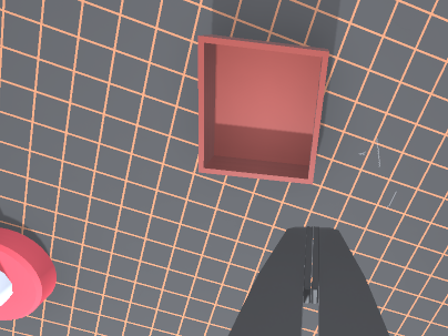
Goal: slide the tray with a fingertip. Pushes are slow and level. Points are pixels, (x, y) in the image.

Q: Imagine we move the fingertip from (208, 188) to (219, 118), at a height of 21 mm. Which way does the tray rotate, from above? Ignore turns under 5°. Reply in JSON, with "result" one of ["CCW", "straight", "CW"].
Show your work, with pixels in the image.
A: In the image, it goes mostly up.
The center of mass is at (264, 109). Projected to the push's height, it's at (261, 113).
The push's line passes left of the center of mass.
Pushing up, left of the center of mass, turns it clockwise.
Answer: {"result": "CW"}
